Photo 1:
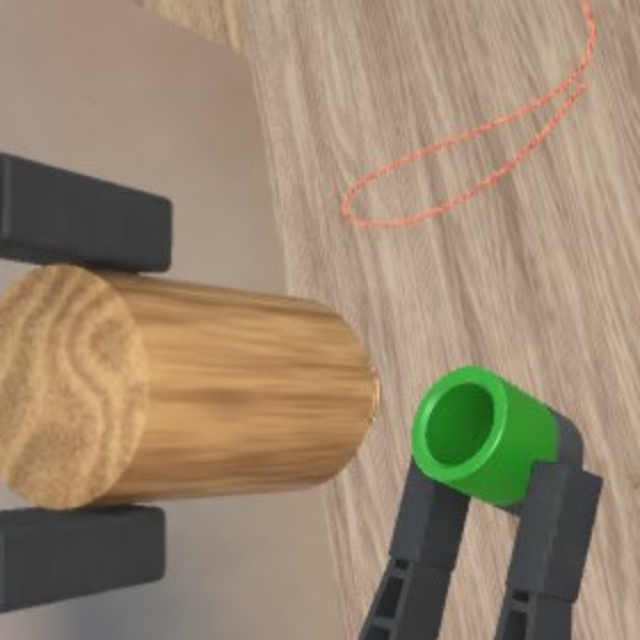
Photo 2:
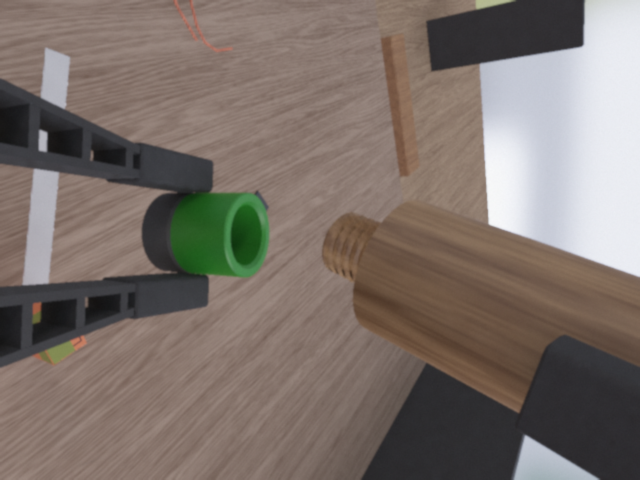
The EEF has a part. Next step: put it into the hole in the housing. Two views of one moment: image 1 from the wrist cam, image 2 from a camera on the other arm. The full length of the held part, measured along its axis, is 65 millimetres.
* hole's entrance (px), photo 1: [456, 421]
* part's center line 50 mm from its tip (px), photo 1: [143, 389]
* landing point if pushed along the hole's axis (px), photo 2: [238, 237]
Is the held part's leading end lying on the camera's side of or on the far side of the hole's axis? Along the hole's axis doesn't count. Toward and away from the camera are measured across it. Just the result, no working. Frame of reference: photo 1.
camera's side
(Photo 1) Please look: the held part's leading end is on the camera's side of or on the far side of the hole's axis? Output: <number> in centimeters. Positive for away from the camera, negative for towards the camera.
-0.20
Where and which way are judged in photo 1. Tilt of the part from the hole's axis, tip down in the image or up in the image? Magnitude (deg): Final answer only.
up, 12°
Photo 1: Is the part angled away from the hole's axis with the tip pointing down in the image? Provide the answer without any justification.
no
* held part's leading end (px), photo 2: [342, 241]
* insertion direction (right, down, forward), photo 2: [-0.92, -0.04, 0.38]
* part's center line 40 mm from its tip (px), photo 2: [497, 311]
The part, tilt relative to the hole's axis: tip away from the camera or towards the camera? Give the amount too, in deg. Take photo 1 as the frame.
away, 22°
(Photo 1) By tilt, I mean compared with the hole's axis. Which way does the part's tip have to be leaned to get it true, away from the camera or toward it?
Toward
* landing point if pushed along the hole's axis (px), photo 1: [450, 448]
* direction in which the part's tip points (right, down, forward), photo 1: [0.45, -0.02, 0.89]
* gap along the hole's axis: 2.99 cm
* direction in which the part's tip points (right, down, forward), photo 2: [-0.72, -0.33, 0.62]
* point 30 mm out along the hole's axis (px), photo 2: [350, 239]
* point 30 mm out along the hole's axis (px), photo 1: [350, 366]
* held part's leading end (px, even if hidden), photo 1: [344, 395]
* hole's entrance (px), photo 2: [249, 235]
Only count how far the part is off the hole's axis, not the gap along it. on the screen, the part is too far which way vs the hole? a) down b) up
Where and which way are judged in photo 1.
a
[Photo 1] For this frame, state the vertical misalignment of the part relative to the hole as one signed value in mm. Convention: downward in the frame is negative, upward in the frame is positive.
-5.1 mm
